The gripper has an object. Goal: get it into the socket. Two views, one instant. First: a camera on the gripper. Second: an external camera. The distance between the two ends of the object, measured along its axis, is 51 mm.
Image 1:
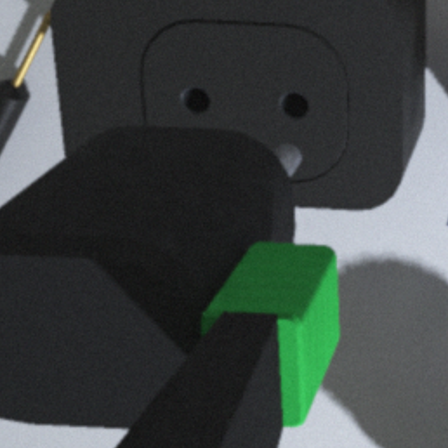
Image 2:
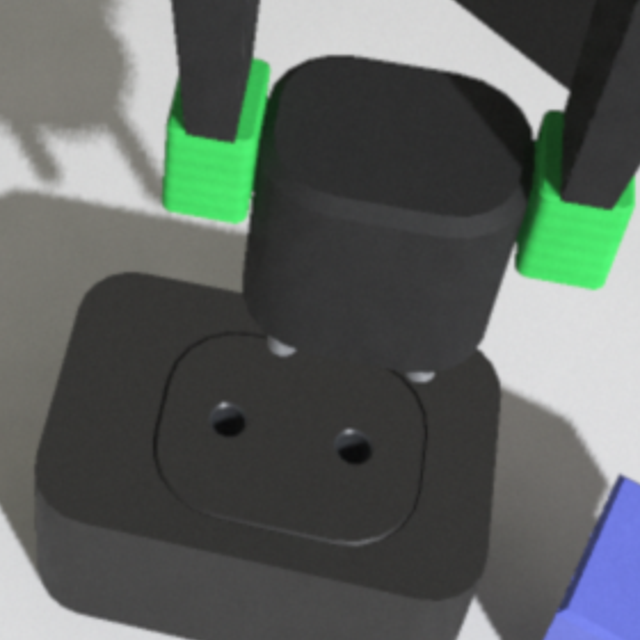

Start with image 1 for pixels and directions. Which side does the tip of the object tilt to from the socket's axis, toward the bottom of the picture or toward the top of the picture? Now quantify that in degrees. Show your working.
Tip at (231, 152)
50 mm back along its center line: (68, 338)
If it were straight, that would be at (67, 328)
The difference has a component of 10.5 px toward the bottom of the picture
At about 8.16 px/mm, that's 10.5 / 8.16 = 1.3 mm
Its rear end leans asin(1.3 / 50) = 1° that way, so its tip points toward the top of the picture
So: 1 deg up
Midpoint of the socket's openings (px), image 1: (244, 103)
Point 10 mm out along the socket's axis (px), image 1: (225, 121)
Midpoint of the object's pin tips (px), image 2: (349, 356)
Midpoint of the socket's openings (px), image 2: (290, 433)
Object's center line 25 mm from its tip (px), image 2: (371, 256)
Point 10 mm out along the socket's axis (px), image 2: (297, 399)
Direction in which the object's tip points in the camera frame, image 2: [0.00, 0.67, 0.74]
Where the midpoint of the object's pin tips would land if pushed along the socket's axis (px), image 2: (331, 442)
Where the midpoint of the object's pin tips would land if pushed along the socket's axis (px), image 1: (276, 104)
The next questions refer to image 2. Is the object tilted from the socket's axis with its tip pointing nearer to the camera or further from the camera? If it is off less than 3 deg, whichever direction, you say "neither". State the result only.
neither
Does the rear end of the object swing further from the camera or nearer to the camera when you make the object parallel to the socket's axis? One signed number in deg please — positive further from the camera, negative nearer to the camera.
1
